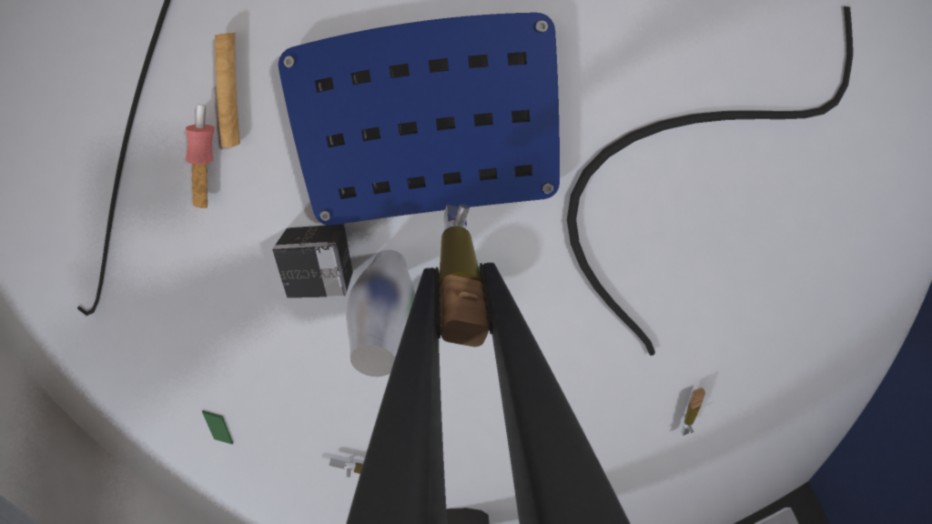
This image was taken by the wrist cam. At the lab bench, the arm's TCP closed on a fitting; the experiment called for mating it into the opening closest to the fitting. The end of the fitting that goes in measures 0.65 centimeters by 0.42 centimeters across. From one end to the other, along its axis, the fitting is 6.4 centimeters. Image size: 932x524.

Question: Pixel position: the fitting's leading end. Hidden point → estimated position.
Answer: [454, 211]
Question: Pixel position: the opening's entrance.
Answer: [452, 178]
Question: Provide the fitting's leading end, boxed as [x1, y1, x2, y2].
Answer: [443, 203, 464, 218]
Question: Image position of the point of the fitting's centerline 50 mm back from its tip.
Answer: [461, 296]
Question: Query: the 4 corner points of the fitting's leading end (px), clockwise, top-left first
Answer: [446, 203], [464, 208], [461, 218], [443, 214]
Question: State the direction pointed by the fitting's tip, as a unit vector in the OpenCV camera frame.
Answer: [-0.06, -0.53, 0.85]
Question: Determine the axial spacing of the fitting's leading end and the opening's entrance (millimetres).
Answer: 21.7 mm
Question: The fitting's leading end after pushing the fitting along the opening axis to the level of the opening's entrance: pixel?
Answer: [452, 189]
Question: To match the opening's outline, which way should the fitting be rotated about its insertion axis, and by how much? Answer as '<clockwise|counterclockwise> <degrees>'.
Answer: counterclockwise 23
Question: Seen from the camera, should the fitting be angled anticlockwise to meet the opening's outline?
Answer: Yes
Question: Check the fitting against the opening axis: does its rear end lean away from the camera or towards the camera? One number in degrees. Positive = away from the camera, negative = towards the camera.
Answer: 0
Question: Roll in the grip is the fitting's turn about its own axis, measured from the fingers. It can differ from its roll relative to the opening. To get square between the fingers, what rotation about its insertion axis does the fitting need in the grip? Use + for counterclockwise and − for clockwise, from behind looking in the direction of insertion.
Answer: 21°
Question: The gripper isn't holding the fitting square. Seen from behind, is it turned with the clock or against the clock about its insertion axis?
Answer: It's turned with the clock.
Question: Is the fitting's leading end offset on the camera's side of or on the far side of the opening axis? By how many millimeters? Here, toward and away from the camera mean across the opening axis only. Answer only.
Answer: Far side, 4.6 mm
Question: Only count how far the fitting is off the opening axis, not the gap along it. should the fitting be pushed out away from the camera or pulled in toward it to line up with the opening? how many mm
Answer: pulled in toward the camera, 4.6 mm
